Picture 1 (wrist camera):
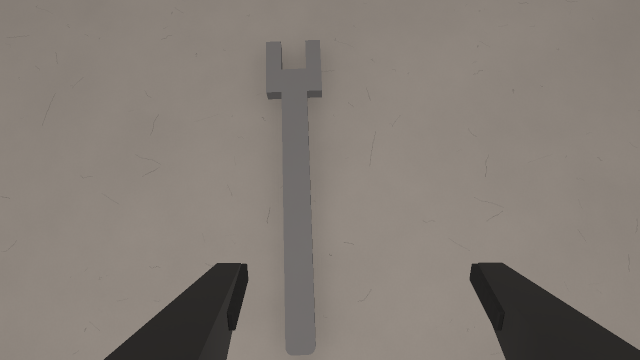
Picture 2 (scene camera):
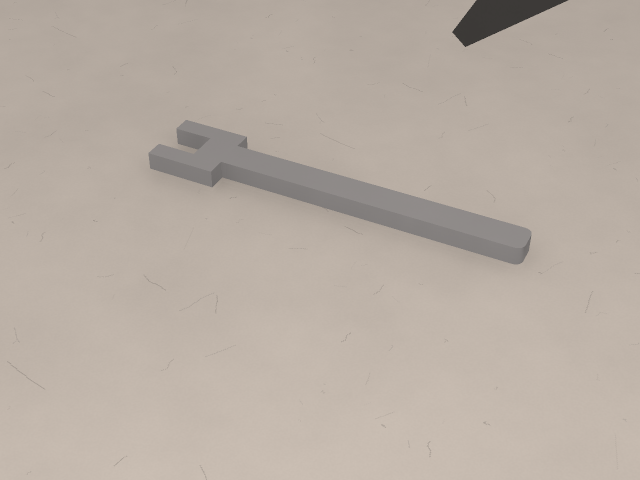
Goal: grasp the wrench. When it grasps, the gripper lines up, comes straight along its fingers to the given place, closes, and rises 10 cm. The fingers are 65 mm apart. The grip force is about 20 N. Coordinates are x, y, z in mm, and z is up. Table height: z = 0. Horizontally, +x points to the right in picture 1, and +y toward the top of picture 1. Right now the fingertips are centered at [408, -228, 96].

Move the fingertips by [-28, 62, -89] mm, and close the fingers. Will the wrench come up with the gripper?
Yes
